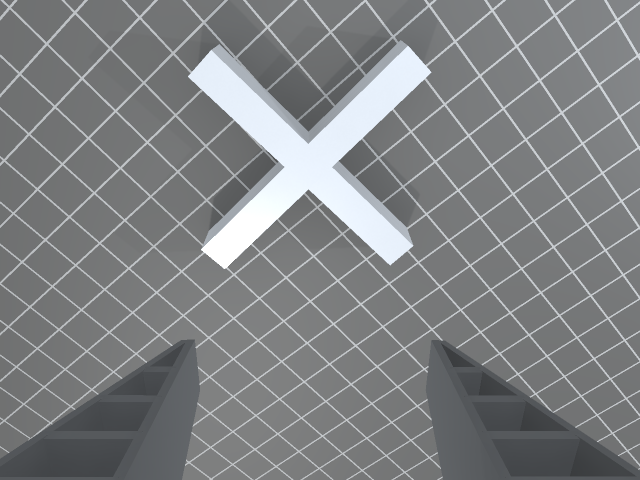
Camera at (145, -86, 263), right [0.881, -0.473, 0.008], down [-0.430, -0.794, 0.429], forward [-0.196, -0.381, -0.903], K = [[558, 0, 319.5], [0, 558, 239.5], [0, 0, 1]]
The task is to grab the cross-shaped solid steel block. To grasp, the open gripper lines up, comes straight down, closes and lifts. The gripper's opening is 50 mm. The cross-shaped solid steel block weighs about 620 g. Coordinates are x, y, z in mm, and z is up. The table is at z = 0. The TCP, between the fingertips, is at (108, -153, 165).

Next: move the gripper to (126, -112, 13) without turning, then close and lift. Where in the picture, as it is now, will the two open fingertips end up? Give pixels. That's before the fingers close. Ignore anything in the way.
(246, 55) and (362, 56)

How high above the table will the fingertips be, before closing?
13 mm

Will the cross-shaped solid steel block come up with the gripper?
No

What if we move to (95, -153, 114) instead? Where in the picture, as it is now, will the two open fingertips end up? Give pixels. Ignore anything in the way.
(193, 275) and (358, 275)

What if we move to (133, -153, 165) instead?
(295, 320) and (535, 320)
